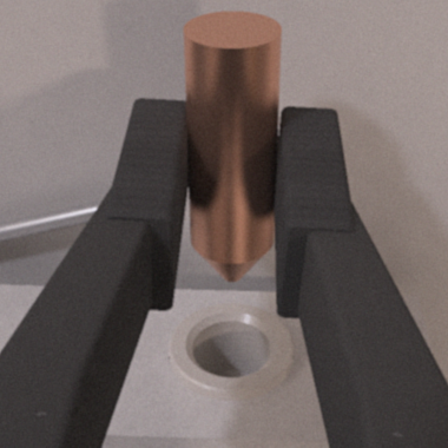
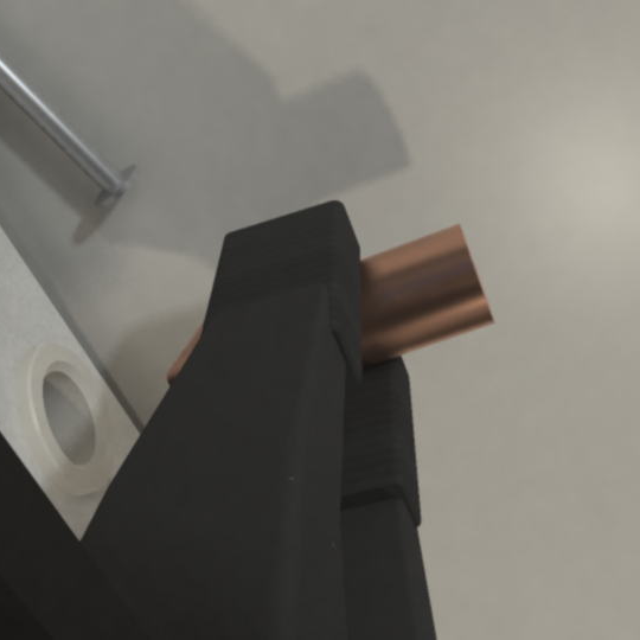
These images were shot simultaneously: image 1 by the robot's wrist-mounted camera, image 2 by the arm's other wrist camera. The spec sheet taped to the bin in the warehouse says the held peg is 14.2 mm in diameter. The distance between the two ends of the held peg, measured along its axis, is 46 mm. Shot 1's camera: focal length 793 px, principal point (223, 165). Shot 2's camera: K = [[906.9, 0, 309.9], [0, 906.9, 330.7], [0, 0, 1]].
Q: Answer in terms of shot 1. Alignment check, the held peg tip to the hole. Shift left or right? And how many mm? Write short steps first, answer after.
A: Tip at (232, 276), hole at (231, 343)
Gap along the axis ≈ 15.8 mm
Pushed straight in, it lands at (231, 343)
Its miss has a component of 0.1 px right
Scale that way ≈ 5.42 px/mm
Offset = 0.1 / 5.42 = 0.0 mm
Answer: 0.0 mm

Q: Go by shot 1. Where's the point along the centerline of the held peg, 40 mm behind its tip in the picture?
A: (232, 66)

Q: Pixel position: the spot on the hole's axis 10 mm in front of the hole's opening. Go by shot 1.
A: (231, 302)

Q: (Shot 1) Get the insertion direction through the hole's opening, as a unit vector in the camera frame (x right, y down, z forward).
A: [0.00, 0.85, 0.52]

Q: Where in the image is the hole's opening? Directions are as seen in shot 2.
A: (76, 415)

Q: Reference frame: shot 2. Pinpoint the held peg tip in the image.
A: (171, 381)

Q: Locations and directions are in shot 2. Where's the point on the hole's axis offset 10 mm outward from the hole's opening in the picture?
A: (135, 394)

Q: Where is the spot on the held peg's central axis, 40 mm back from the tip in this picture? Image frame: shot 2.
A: (435, 288)

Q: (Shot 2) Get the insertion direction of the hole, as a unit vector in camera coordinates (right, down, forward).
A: [-0.92, 0.33, 0.20]

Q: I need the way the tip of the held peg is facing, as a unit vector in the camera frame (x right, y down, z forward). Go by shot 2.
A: [-0.92, 0.33, 0.21]

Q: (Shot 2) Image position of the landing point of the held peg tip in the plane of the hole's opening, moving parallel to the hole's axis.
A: (76, 415)

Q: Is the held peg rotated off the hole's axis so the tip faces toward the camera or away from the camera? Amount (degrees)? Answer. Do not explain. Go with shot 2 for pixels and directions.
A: 0°
